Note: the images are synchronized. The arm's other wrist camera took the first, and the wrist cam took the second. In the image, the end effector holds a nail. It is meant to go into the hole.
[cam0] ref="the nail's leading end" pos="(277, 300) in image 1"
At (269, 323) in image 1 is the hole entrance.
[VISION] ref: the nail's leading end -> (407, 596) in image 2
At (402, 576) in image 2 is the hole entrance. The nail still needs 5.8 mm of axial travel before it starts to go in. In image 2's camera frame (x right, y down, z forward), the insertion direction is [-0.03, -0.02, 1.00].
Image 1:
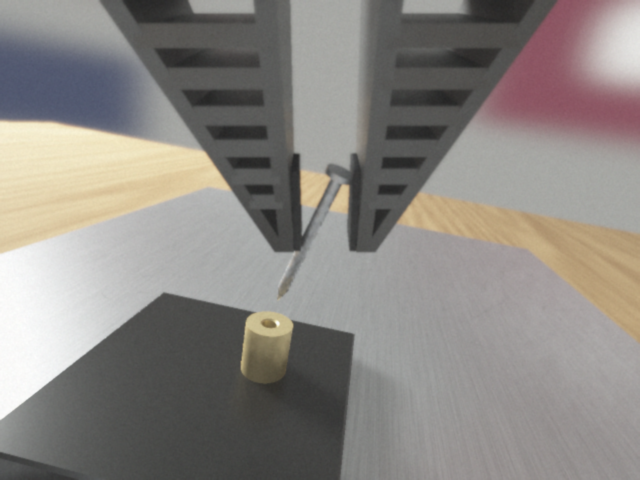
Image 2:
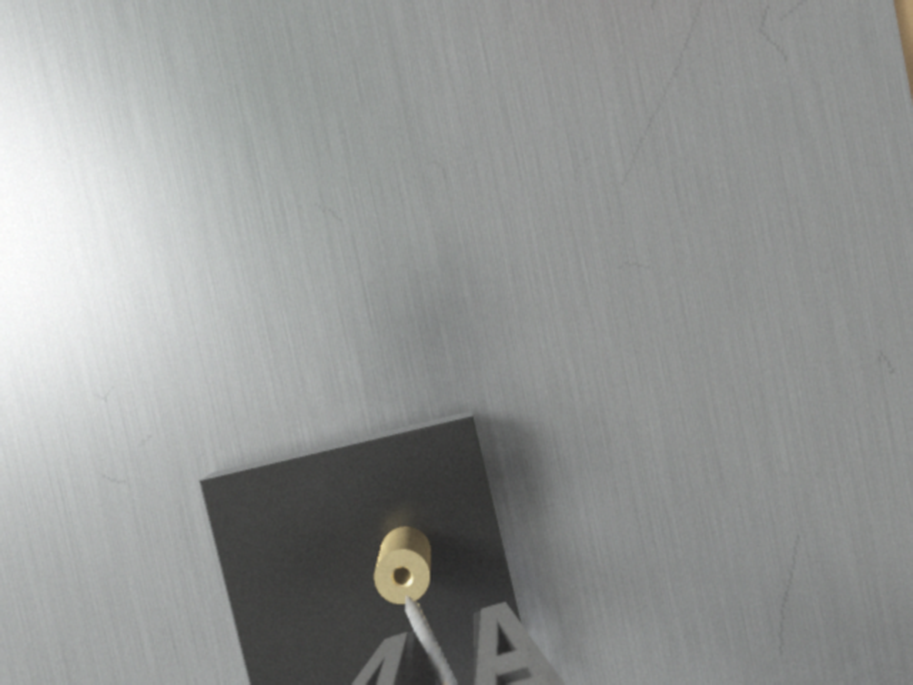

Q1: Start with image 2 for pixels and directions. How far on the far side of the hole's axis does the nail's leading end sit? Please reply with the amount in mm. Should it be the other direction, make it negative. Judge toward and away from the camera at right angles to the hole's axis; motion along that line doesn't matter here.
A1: 0.3
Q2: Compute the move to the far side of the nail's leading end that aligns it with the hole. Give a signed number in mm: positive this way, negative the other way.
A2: -0.3
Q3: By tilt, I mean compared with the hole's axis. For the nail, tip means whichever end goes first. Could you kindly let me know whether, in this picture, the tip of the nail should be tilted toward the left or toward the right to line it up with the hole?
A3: The tip should be tilted toward the right.
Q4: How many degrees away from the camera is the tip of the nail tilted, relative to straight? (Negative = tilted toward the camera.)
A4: -5.0°
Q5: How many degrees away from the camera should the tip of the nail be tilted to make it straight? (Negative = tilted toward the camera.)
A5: 5.0°
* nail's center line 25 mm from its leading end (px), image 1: (331, 192)
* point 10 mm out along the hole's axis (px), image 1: (276, 277)
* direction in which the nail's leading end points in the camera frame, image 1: [-0.40, 0.77, 0.49]
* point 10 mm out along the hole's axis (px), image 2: (397, 606)
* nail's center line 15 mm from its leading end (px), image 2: (437, 660)
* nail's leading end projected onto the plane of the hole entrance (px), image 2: (409, 579)
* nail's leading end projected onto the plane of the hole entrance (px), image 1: (273, 326)
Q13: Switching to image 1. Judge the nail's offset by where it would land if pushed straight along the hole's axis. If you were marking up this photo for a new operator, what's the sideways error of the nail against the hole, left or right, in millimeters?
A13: Right, 0.9 mm
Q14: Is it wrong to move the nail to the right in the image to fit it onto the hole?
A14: Yes
